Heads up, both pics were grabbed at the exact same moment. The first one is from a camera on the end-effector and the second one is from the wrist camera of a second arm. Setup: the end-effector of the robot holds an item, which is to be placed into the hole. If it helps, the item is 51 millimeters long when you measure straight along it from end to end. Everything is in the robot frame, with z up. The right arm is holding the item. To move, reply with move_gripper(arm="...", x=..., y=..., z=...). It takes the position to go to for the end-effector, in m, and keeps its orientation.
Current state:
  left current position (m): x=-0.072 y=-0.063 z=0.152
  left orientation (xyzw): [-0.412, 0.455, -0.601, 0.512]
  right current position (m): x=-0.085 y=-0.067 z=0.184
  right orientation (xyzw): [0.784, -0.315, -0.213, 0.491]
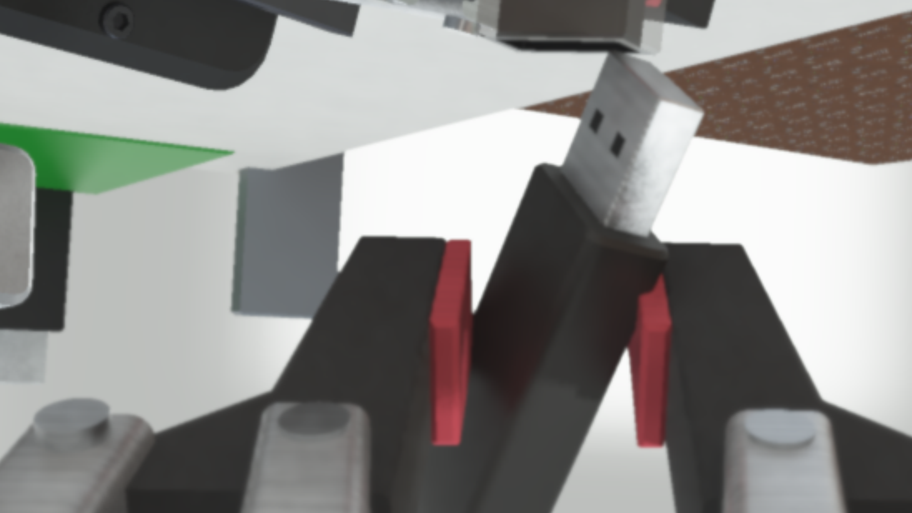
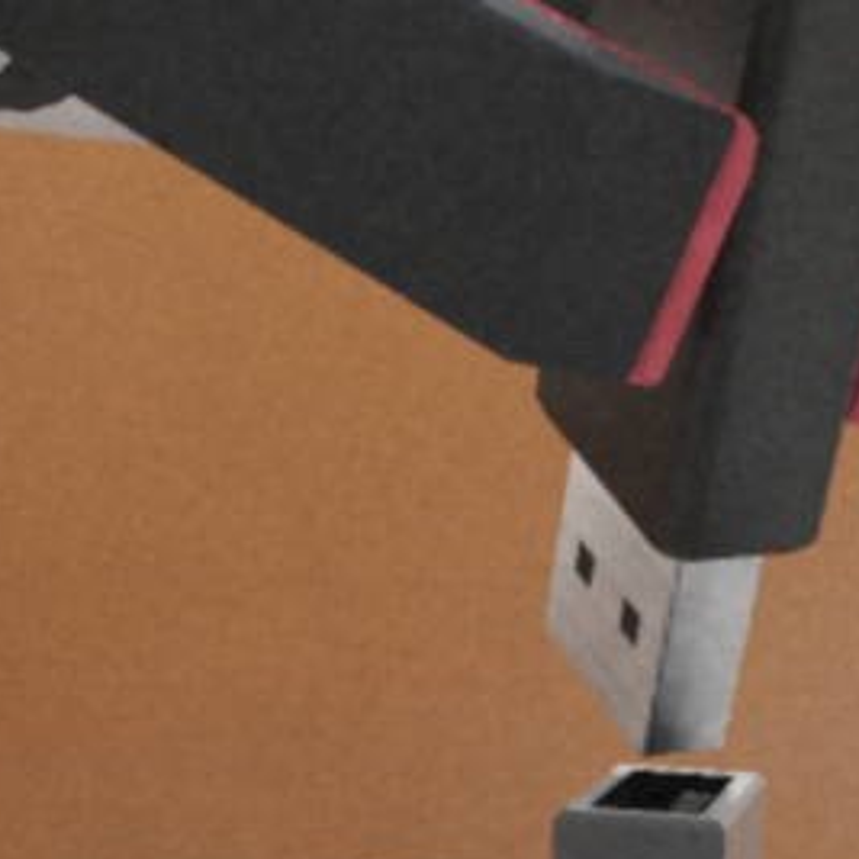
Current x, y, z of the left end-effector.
x=-0.072 y=-0.063 z=0.152

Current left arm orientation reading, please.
[-0.412, 0.455, -0.601, 0.512]
